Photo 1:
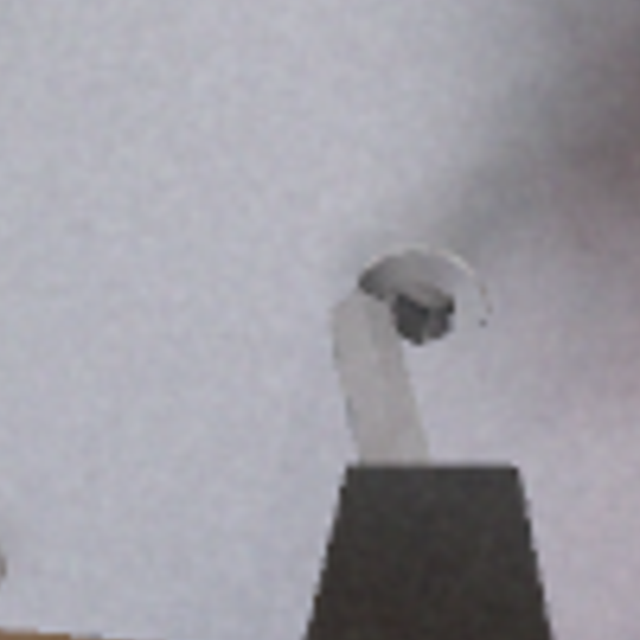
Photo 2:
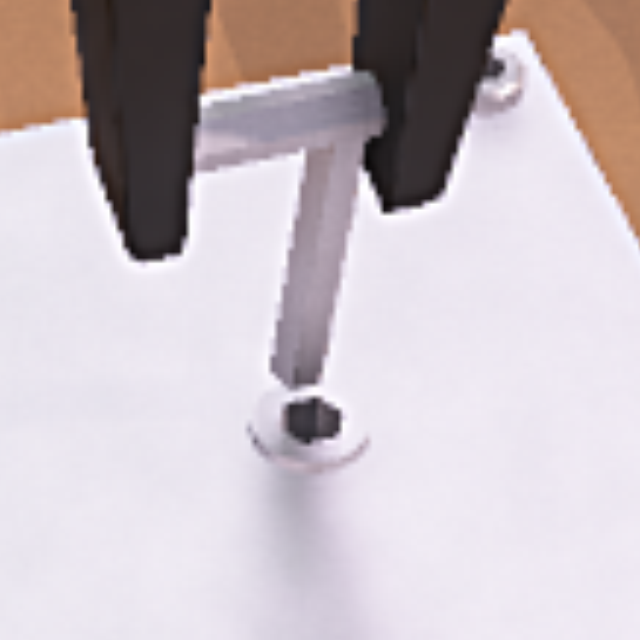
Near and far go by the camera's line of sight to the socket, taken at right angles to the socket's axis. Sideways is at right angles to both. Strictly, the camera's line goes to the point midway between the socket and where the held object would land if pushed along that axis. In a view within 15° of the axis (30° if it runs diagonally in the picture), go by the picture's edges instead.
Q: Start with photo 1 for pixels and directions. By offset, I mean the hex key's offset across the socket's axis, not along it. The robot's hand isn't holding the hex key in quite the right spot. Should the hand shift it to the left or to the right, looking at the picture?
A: It should shift it to the right.
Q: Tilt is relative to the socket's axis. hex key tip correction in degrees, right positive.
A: 16.7
